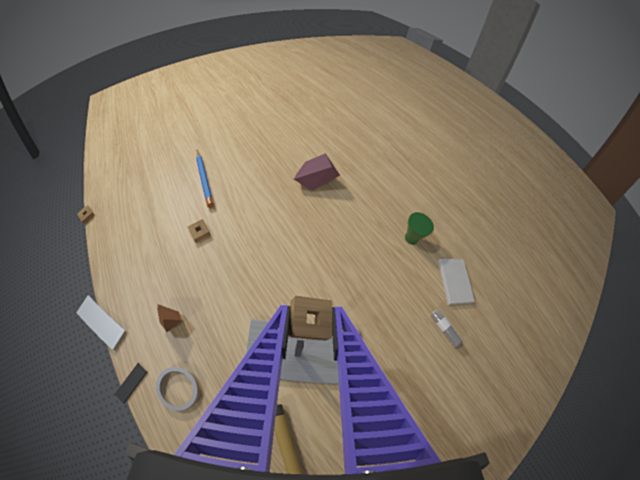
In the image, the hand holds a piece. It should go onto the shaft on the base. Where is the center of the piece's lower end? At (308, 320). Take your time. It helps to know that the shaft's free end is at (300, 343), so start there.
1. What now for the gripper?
Swing the piece's upper end 13 deg to the left and 3 deg toward the top of the picture, pivoting on its leading end. Roll it 2 deg clockwise, as seen from its upper end. Shift the piece 0.8 mm to the left. Then guide it straight on.

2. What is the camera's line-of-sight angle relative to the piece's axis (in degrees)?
22 deg

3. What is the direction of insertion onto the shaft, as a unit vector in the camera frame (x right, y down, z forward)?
[-0.11, 0.55, 0.83]

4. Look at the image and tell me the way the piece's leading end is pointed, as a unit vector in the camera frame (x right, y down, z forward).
[-0.34, 0.47, 0.82]

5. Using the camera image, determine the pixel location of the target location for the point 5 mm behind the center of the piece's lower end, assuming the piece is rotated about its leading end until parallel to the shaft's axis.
(309, 318)

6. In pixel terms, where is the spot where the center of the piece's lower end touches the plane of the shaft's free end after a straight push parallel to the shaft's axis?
(301, 343)

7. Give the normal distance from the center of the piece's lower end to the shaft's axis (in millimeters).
0.9 mm
